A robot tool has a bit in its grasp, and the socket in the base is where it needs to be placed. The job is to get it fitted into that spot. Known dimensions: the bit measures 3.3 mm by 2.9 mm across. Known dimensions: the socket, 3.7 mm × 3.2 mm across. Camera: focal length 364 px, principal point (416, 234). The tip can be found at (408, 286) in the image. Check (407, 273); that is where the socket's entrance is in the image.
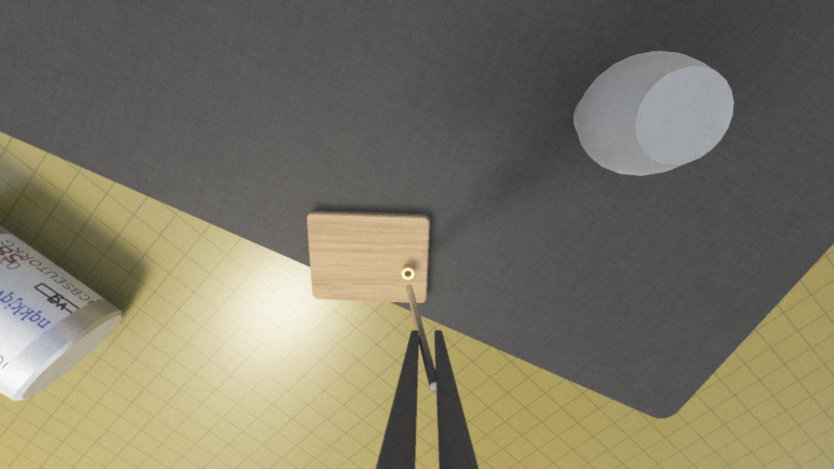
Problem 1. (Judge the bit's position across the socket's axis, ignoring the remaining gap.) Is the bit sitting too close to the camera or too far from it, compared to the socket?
Too far
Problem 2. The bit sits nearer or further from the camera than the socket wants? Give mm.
Further, 1 mm.
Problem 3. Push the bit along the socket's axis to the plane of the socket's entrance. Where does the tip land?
(409, 276)
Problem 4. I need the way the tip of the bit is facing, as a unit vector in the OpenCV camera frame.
[-0.14, -0.33, 0.93]
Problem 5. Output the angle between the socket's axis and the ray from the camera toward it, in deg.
25°
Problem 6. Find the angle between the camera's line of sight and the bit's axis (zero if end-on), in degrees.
29°
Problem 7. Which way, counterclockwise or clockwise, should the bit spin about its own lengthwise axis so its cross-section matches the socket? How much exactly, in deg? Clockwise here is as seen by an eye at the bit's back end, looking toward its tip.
Hard to tell from this view: somewhere between 11° clockwise and 29° counterclockwise. I'd look again from closer, or from another side.
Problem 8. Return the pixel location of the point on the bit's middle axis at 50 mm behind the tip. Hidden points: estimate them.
(425, 351)
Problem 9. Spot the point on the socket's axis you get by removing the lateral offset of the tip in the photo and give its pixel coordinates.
(406, 283)
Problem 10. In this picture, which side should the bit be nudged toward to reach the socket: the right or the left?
It should be nudged toward the left.
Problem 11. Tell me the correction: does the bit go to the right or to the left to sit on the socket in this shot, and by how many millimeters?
To the left, 1 millimeter
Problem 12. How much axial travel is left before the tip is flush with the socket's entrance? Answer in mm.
11 mm
